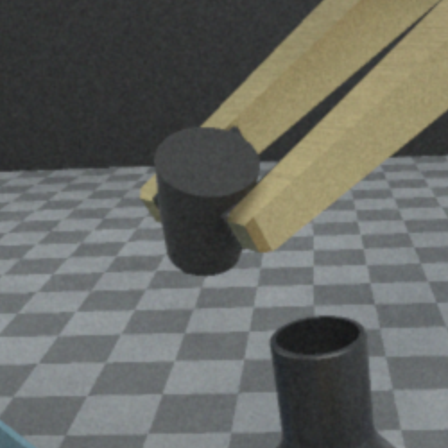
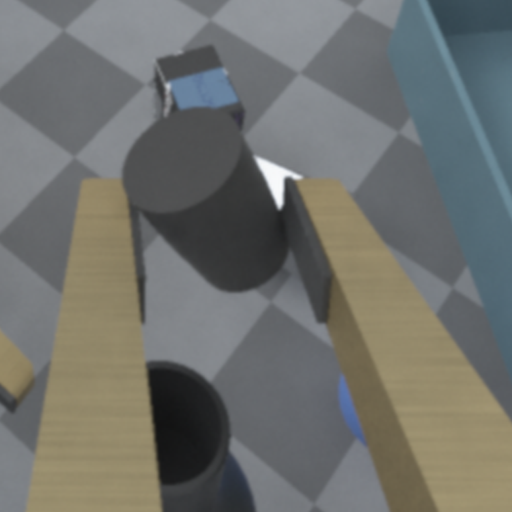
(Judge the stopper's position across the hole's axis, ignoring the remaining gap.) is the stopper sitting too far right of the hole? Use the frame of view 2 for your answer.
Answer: yes
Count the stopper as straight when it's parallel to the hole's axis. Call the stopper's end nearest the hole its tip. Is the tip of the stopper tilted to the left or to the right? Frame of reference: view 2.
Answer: The tip is tilted to the right.
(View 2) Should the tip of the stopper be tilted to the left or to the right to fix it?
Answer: The tip should be tilted to the left.
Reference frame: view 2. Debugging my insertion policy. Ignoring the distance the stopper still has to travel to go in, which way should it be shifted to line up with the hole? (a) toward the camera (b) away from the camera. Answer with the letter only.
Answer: a
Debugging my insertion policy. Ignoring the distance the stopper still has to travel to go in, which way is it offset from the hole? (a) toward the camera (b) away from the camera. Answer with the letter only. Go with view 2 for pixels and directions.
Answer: b
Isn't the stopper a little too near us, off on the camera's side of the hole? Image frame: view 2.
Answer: No
